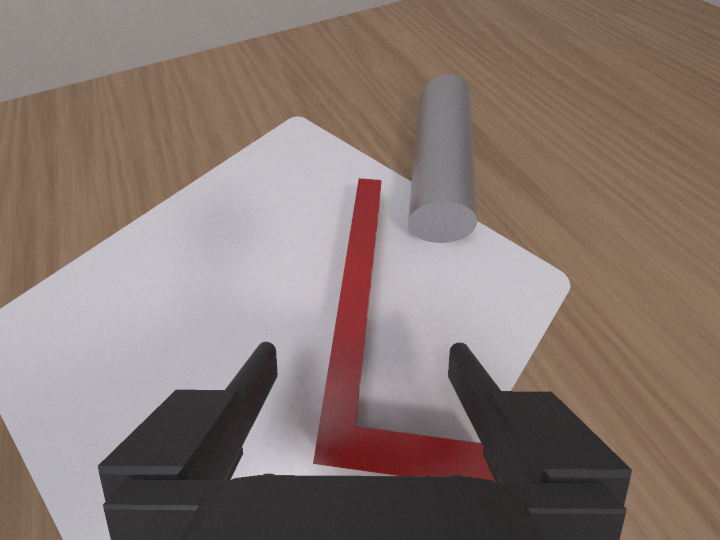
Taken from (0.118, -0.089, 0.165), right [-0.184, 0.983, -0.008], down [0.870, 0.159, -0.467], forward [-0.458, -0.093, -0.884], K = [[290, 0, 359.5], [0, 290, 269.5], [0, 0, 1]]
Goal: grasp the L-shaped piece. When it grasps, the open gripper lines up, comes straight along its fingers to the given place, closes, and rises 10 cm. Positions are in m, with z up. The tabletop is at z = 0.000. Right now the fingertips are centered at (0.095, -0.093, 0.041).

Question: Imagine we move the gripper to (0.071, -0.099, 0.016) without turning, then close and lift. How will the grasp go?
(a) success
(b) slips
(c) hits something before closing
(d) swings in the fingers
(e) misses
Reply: a
